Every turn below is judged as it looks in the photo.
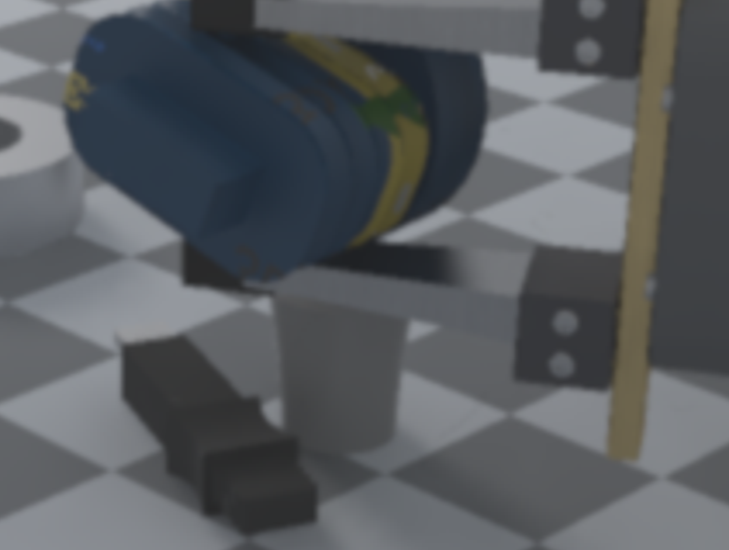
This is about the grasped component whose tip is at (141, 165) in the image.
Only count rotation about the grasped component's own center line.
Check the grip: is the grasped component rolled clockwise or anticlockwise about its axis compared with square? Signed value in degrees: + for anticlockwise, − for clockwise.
-19
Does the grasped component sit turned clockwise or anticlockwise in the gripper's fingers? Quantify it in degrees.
19° clockwise
